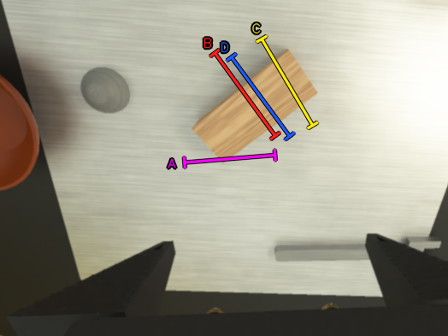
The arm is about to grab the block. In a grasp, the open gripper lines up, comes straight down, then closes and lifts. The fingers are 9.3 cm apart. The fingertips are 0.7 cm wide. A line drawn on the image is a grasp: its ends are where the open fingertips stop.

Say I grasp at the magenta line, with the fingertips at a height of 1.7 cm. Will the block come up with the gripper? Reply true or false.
false
